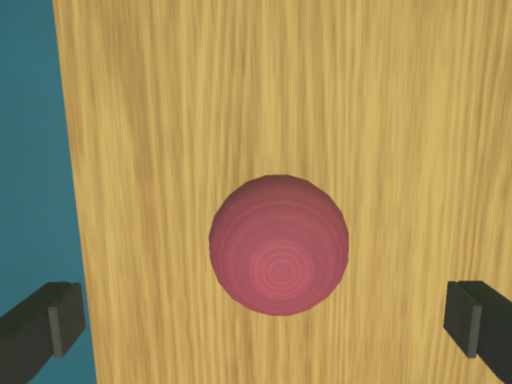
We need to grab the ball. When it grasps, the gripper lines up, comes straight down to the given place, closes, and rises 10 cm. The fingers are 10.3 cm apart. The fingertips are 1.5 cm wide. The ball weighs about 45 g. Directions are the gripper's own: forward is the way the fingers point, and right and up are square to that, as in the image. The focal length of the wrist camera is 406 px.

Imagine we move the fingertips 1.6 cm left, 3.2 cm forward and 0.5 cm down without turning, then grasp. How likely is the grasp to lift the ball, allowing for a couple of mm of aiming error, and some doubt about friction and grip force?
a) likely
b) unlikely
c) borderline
c
